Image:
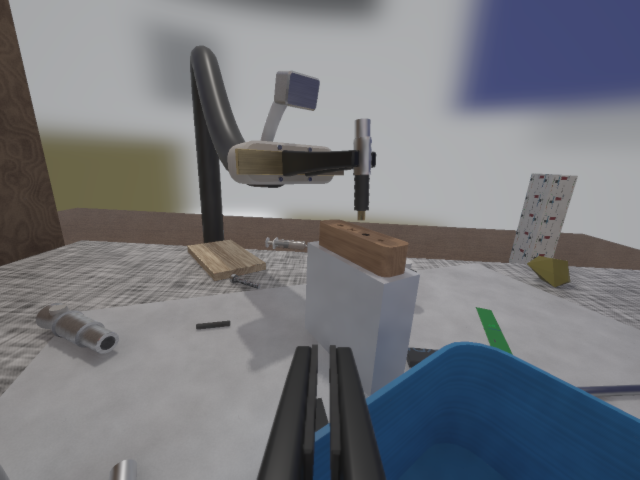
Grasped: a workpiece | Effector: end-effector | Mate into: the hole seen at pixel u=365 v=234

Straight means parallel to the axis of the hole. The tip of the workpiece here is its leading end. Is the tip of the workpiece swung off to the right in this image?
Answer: Yes.
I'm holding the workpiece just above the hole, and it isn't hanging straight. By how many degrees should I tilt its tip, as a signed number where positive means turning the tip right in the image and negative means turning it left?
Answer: -4°
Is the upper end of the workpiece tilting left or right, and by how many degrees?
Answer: Left, 4 degrees
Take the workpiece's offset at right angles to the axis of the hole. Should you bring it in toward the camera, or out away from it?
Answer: In toward the camera
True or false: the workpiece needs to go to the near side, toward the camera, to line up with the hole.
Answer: True
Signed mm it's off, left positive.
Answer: 4 mm
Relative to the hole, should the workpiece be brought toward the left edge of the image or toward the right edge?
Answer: It should be brought toward the right edge.
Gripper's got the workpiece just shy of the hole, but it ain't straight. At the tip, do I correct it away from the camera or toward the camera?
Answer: Away
